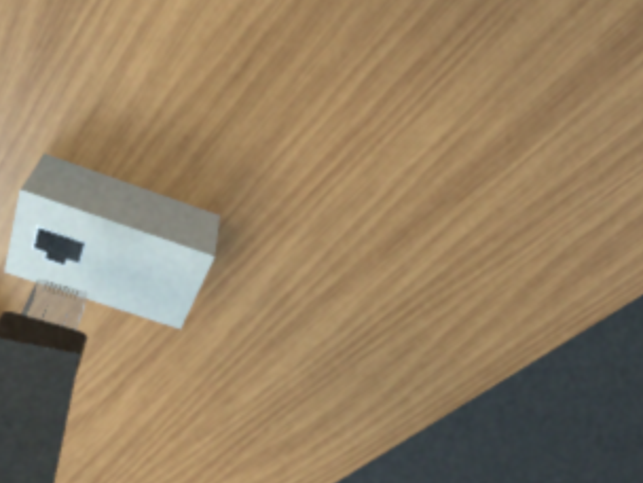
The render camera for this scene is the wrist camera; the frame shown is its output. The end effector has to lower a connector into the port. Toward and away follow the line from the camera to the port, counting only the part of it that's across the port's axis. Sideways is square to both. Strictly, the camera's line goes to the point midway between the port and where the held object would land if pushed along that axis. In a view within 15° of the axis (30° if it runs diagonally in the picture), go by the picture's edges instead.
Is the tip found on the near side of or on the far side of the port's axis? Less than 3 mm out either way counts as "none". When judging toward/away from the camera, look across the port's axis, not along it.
none

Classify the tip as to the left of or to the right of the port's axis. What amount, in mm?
right, 5.4 mm

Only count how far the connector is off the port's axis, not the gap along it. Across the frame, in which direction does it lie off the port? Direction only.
right

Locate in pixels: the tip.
(61, 295)

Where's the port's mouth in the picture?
(58, 245)

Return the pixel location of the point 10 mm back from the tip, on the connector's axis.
(48, 323)

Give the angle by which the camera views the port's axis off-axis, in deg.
41 degrees

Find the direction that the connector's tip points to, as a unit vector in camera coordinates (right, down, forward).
[0.07, -0.56, 0.83]

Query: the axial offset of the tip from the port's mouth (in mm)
15.0 mm

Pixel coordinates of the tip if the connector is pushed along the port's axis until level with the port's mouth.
(78, 256)

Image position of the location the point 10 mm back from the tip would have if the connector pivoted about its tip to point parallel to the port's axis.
(48, 325)
